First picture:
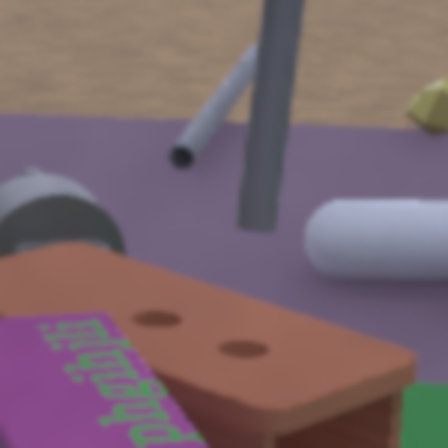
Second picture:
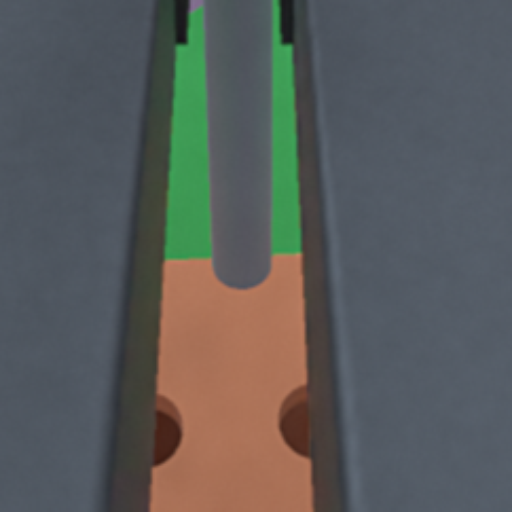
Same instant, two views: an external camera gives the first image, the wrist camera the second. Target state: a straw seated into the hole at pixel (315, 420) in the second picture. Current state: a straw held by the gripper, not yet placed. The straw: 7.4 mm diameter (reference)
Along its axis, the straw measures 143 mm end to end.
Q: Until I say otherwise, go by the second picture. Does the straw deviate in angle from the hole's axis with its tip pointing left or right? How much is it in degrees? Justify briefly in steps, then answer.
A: Tip at (242, 263)
30 mm back along its center line: (239, 92)
If it were straight, that would be at (241, 117)
The difference has a component of 3.6 px left
At about 9.14 px/mm, that's 3.6 / 9.14 = 0.4 mm
Its back end leans asin(0.4 / 30) = 1° that way, so its tip points right
Answer: 1° right
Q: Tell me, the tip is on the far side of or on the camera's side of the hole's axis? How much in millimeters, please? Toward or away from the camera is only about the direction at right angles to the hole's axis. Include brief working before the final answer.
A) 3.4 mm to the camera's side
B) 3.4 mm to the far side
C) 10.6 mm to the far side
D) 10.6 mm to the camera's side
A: The second picture: tip at (242, 263), hole at (315, 420)
The first picture: tip at (255, 228), hole at (243, 348)
Let g be the gap along the axis, d the offset away from the second picture's camera, and s the offset to the right in the second picture
s ≈ -9.6 mm
In the second picture it looks 16.3 mm out along the axis: 0.4 g + 0.91 d + 0.06 s = 16.3
In the first picture it looks 21.8 mm out along the axis: 0.94 g + 0.23 d - 0.25 s = 21.8
Solving: g = 18.0 mm, d = 10.6 mm
Answer: C
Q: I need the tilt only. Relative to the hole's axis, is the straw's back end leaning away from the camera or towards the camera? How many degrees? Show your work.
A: Tip at (242, 263)
30 mm back along its center line: (239, 92)
If it were straight, that would be at (241, 117)
The difference has a component of 26.9 px away from the camera
At about 7.7 px/mm, that's 26.9 / 7.7 = 3.5 mm
Its back end leans asin(3.5 / 30) = 7° that way, so its tip points towards the camera
Answer: 7° away
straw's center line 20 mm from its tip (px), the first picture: (269, 118)
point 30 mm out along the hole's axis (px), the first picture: (250, 184)
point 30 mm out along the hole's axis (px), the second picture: (323, 299)
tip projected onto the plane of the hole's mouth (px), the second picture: (242, 335)
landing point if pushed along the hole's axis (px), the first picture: (250, 322)
